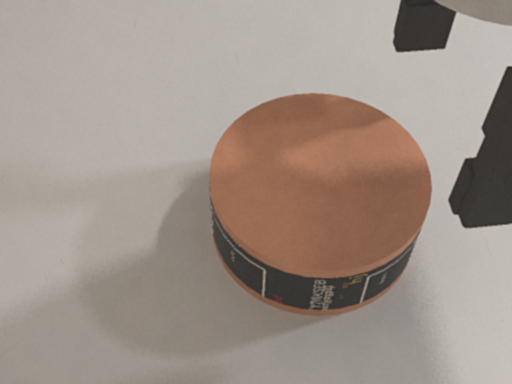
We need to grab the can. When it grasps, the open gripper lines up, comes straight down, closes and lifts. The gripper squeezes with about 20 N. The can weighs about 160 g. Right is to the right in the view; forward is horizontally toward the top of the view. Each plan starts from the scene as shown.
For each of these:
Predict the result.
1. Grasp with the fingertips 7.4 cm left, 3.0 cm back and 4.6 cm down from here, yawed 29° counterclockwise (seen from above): It slips out as the fingers close.
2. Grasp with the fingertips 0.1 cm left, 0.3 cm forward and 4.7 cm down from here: It slips out as the fingers close.
